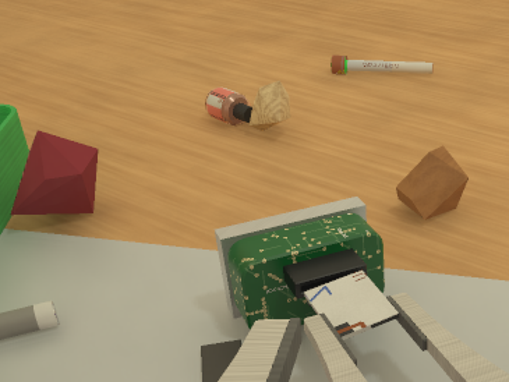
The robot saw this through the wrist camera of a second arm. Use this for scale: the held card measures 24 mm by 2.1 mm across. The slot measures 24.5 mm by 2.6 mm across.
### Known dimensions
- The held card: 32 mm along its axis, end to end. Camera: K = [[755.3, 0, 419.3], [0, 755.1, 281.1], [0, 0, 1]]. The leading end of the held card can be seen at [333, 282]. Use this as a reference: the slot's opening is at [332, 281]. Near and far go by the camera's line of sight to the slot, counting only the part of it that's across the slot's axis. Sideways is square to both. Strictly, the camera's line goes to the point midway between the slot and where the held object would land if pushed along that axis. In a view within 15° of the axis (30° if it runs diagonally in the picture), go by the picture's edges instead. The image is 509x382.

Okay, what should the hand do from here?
Roll the held card 7 deg clockwise, as seen from its tail end. Then slide it straight in.
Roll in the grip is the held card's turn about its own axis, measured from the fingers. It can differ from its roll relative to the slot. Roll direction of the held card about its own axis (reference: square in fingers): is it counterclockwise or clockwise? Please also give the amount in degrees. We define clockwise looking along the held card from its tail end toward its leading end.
9 deg counterclockwise
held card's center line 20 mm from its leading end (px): [354, 310]
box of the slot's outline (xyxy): [301, 270, 362, 293]
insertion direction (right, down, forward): [-0.47, -0.48, 0.74]
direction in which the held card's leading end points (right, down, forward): [-0.46, -0.49, 0.74]
